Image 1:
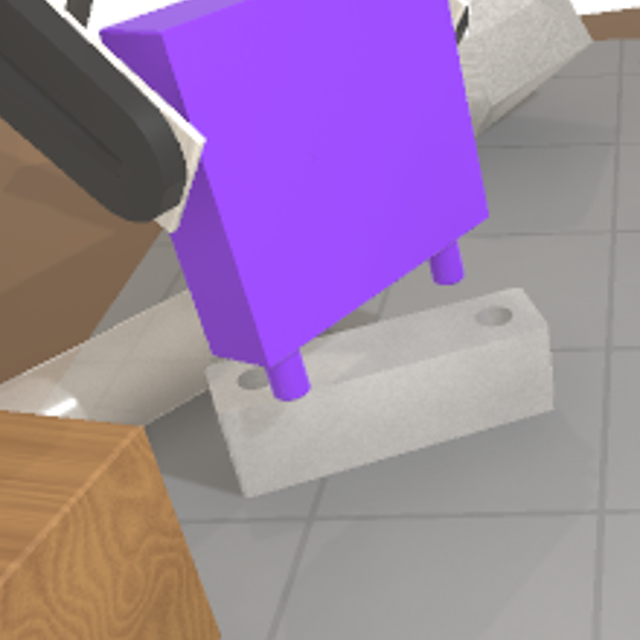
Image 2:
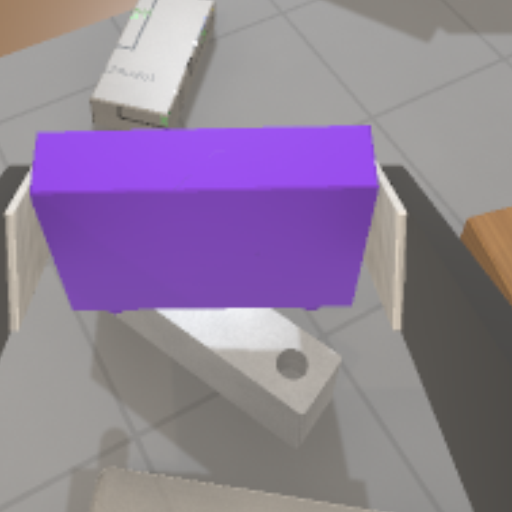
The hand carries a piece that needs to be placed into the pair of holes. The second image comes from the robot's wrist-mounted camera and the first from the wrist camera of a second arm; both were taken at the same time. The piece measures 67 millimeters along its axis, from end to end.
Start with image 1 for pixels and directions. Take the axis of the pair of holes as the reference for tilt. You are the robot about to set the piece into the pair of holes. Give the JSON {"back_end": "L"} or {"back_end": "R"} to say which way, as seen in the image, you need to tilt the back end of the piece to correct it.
{"back_end": "R"}
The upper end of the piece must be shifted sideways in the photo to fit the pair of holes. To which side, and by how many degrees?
Right, 3°
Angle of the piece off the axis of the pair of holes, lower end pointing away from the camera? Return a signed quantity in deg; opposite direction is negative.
-6
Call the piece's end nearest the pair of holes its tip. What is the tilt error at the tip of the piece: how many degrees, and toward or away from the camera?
6° toward the camera
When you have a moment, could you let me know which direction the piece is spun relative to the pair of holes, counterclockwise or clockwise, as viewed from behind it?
Counterclockwise
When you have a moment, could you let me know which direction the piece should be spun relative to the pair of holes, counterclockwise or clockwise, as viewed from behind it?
Clockwise
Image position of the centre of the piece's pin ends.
(376, 332)
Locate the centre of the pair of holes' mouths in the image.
(379, 346)
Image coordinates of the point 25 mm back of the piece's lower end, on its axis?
(345, 213)
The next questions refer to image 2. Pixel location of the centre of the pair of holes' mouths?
(212, 308)
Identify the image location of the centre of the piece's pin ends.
(213, 300)
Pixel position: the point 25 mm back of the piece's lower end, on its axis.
(209, 255)
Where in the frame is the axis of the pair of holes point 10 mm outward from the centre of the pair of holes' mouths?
(212, 287)
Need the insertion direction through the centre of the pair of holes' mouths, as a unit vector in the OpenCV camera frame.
[0.00, 0.70, 0.72]
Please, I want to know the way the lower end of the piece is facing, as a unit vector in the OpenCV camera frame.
[0.03, 0.62, 0.78]
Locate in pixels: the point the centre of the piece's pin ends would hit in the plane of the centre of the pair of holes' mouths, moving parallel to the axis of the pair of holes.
(212, 307)
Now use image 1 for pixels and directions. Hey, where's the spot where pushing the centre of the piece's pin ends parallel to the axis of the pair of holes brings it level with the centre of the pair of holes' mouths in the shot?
(379, 347)
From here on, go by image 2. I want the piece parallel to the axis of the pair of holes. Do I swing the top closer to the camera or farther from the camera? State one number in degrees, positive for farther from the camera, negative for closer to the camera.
+6
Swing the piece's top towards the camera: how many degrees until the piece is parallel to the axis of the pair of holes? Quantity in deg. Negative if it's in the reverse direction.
-6
